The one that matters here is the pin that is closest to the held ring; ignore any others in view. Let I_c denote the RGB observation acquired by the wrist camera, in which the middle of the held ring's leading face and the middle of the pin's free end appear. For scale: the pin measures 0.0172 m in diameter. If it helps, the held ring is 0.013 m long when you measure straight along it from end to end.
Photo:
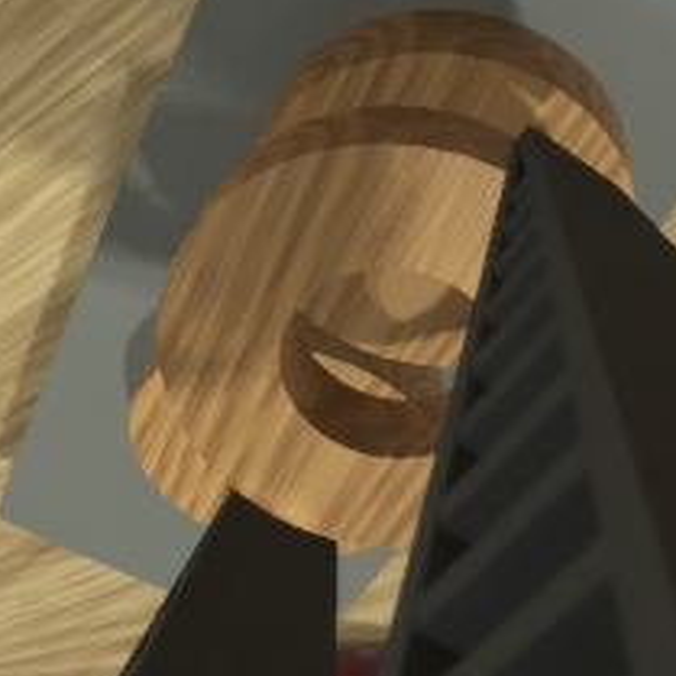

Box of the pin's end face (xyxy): [379, 253, 481, 331]
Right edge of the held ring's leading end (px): [617, 338]
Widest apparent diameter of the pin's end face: 103 px
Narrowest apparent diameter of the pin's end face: 77 px
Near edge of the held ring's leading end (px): [427, 107]
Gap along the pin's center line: 6.0 mm
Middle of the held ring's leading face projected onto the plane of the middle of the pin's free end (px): [404, 282]
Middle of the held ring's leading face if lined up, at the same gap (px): [426, 324]
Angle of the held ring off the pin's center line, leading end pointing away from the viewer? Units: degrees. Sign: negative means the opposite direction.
13
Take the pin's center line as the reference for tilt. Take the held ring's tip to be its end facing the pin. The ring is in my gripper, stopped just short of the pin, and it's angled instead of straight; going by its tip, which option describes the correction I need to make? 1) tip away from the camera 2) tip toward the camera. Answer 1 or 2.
2
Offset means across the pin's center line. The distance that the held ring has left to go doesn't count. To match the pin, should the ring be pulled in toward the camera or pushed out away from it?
Pushed out
